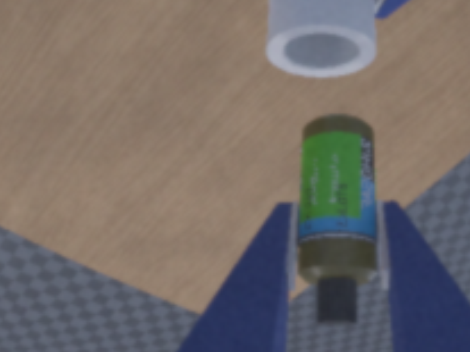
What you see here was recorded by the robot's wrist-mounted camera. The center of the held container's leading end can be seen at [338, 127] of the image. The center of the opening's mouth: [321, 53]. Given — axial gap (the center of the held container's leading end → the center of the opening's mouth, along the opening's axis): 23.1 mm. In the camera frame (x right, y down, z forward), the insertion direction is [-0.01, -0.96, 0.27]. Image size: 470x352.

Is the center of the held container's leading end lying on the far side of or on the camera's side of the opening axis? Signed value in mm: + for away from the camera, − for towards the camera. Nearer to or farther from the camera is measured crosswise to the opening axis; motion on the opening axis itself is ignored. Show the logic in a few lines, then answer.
Leading end at [338, 127], opening at [321, 53]
Gap along the axis ≈ 23.1 mm
Pushed straight in, it lands at [337, 60]
Its miss has a component of 7.8 px away from the camera
Scale that way ≈ 1.46 px/mm
Offset = 7.8 / 1.46 = 5.3 mm
=> +5.3

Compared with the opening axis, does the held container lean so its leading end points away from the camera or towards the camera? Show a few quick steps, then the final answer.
If it were straight, the held container would be seen about 69° from end-on
It's seen about 63° from end-on
Its back end leans 69 - 63 = 6° towards the camera, so its leading end points away from the camera
=> Away
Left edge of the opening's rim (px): [283, 53]
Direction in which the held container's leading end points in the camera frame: [0.00, -0.93, 0.37]
